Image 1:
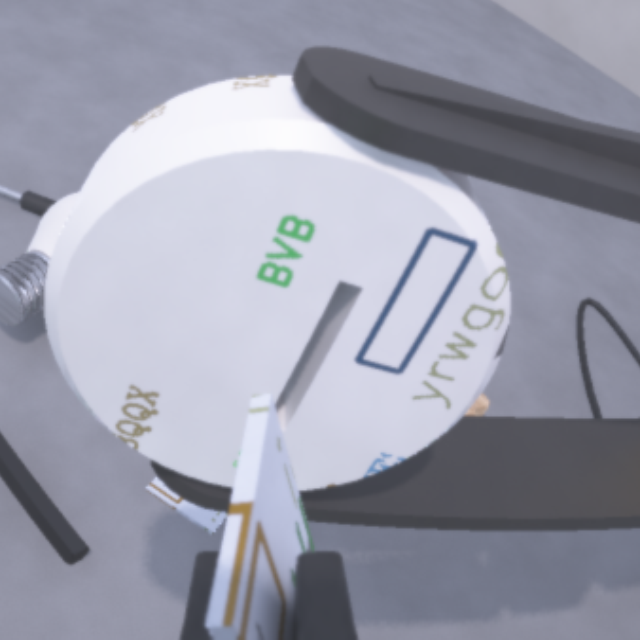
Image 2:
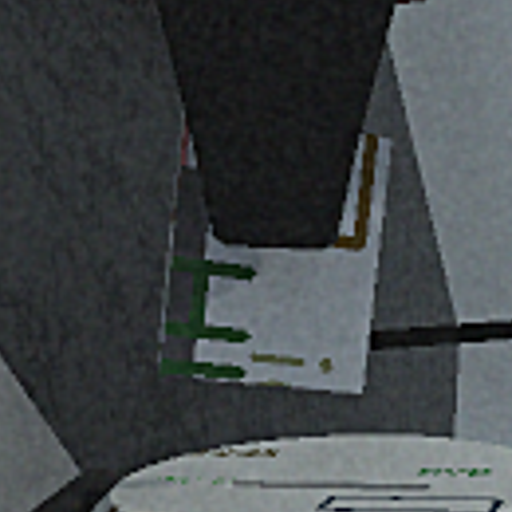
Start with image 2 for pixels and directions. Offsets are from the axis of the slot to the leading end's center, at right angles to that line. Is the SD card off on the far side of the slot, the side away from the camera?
Yes
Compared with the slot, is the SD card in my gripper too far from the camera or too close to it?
It's too far from the camera.
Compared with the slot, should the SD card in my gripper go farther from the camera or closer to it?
It should go closer to the camera.
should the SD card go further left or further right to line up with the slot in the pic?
further right
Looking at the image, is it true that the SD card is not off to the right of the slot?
Yes
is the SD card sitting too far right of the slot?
no
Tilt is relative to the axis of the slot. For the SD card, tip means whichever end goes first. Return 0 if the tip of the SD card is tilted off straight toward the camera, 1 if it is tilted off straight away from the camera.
0
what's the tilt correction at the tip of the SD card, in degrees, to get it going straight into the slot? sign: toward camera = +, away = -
-4°
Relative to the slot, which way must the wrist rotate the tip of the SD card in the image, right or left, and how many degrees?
Right, 9 degrees
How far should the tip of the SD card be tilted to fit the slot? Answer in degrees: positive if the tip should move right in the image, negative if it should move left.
+9°
